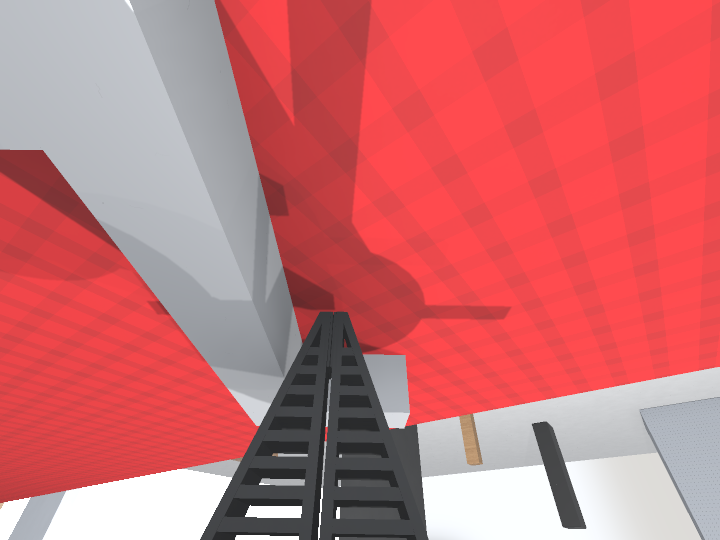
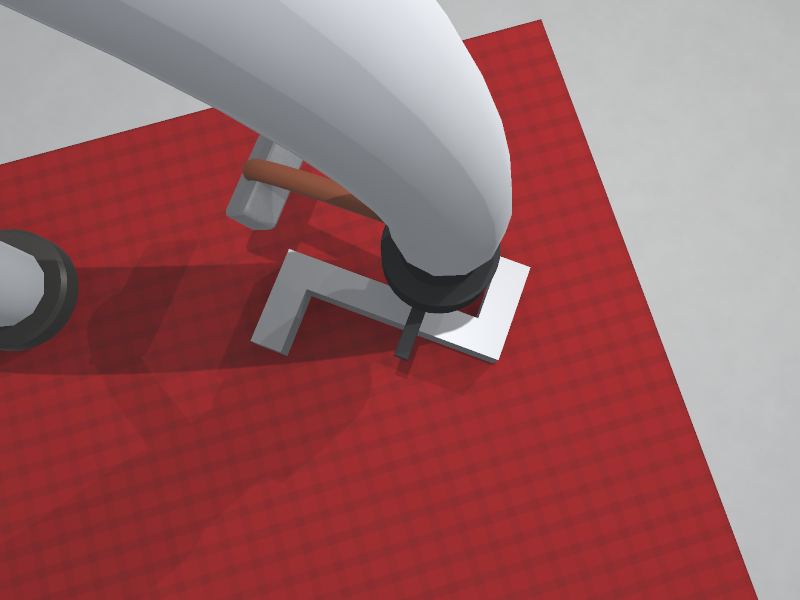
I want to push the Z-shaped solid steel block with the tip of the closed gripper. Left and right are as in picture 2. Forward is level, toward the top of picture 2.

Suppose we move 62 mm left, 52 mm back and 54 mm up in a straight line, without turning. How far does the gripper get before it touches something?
About 9 mm
